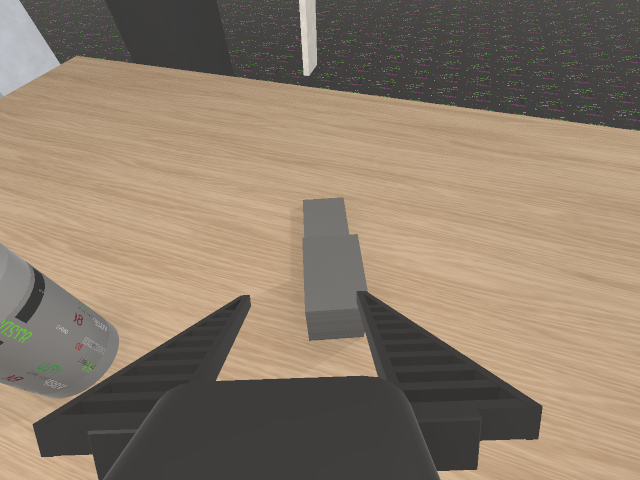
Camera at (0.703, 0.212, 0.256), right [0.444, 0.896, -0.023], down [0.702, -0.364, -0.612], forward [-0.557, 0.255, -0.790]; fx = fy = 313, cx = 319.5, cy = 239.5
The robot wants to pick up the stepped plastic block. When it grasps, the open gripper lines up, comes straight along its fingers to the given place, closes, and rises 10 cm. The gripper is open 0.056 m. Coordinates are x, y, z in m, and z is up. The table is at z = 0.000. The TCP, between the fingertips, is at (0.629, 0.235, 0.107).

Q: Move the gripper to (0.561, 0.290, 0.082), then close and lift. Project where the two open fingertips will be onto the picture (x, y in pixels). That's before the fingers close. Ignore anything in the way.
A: (297, 213) and (371, 210)

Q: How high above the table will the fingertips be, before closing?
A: 0.082 m

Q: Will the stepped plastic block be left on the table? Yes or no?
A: Yes

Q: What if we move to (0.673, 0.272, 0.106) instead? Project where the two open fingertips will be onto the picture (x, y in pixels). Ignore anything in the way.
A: (352, 345) and (469, 341)

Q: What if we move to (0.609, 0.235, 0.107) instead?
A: (239, 272) and (339, 269)

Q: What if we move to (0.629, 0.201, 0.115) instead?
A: (178, 322) and (295, 318)

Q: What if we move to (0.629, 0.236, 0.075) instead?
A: (262, 324) and (354, 321)

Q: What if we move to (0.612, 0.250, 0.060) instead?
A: (277, 304) and (358, 301)

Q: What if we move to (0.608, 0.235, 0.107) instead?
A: (238, 270) and (337, 266)

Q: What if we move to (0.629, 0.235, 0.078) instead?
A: (260, 322) and (353, 319)

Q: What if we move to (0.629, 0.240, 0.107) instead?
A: (258, 296) and (364, 293)
